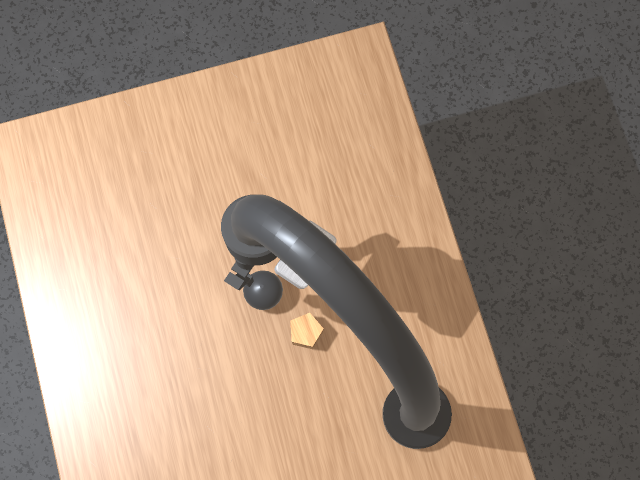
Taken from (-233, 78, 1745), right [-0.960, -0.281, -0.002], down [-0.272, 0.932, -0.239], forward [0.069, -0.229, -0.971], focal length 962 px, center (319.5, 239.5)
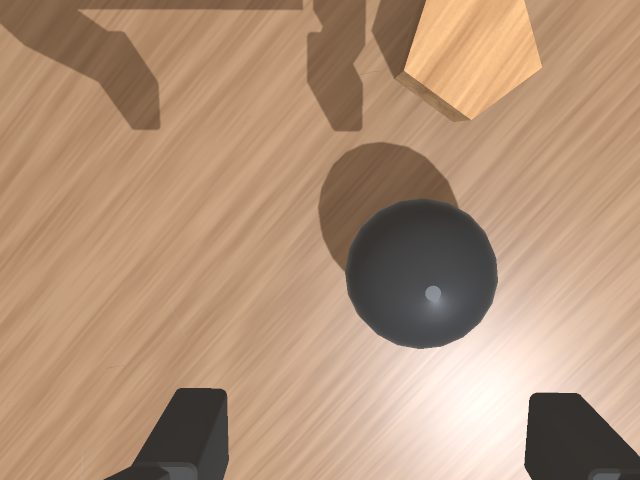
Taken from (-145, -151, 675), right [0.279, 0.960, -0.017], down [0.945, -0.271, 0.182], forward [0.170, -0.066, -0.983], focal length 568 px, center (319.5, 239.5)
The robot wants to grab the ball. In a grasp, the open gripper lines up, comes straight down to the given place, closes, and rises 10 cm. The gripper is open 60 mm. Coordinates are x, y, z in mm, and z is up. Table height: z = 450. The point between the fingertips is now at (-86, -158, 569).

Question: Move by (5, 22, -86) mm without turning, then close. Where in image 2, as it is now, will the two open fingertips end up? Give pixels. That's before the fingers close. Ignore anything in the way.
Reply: (335, 301) and (507, 303)

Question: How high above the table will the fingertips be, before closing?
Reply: 33 mm

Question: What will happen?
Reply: It's held firmly, and lifts cleanly.

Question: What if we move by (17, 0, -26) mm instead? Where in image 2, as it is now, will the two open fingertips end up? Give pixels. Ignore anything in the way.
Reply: (267, 436) and (506, 440)

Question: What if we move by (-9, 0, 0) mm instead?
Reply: (214, 387) and (516, 391)

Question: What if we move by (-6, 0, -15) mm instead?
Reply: (231, 369) and (497, 372)

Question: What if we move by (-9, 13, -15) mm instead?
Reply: (284, 344) and (553, 347)
